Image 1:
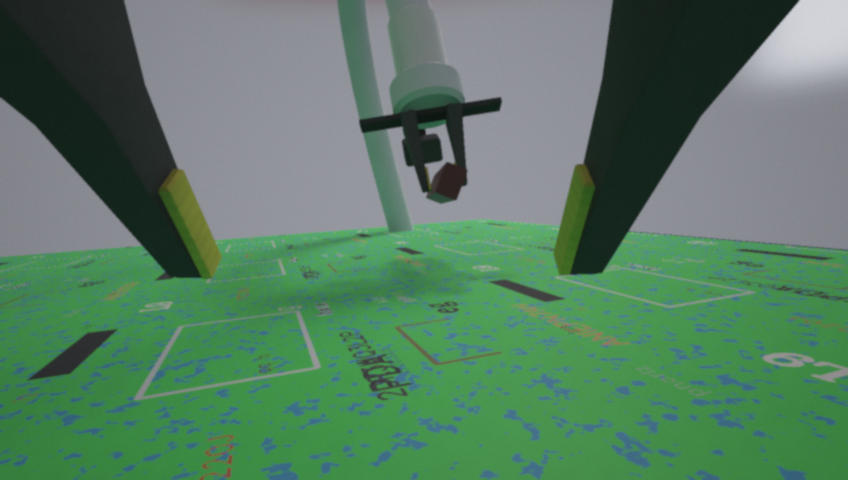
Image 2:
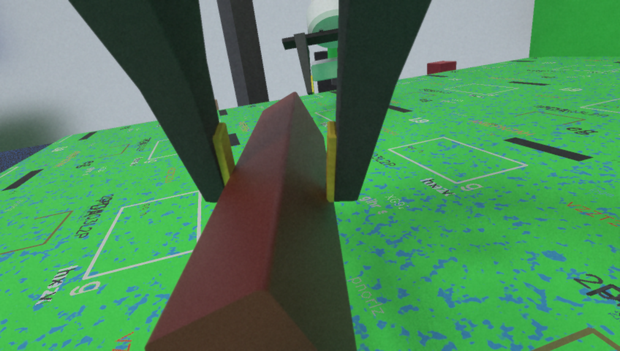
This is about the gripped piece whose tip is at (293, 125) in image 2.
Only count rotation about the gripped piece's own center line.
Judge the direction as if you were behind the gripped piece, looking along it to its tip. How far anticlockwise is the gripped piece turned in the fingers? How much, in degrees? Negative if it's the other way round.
30.0
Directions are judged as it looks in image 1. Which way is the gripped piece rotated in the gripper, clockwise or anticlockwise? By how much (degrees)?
Clockwise, 30.0 degrees
